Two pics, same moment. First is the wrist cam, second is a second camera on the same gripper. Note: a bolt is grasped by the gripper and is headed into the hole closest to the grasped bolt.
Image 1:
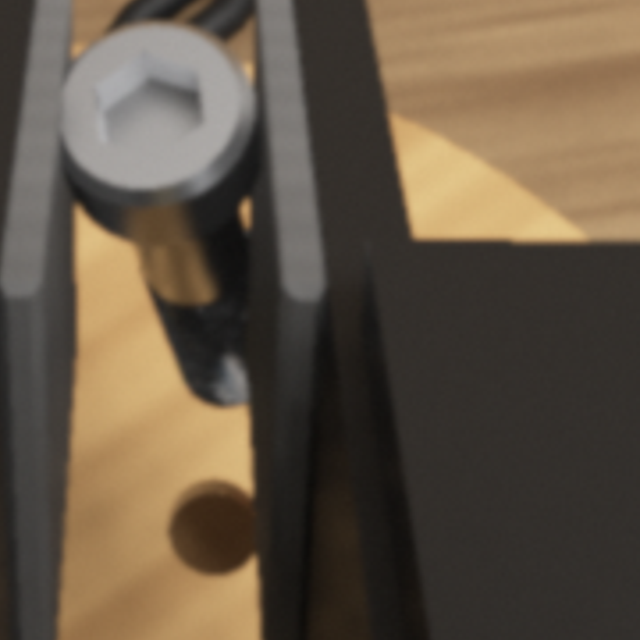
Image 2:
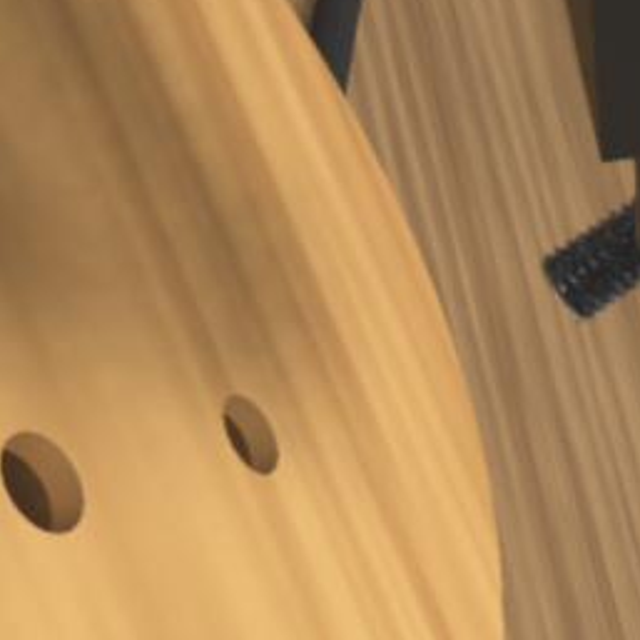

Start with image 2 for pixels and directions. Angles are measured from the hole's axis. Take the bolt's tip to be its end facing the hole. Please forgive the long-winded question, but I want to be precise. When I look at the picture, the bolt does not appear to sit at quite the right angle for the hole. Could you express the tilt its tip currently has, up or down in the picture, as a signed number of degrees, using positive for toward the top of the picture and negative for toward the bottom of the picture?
-8°
